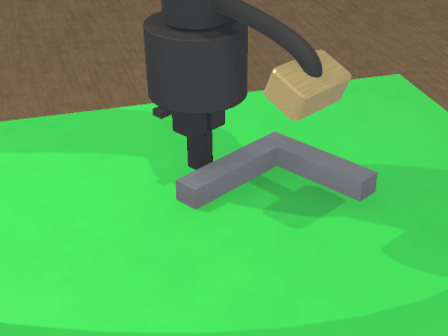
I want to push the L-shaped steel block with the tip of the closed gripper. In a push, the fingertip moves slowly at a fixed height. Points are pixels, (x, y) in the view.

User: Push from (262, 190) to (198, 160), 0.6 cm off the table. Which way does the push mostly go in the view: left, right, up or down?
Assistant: left

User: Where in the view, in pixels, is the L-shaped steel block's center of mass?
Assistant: (274, 168)

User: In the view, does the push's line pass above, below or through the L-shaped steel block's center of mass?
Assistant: Below it

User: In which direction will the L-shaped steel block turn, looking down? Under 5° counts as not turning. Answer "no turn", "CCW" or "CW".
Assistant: CW
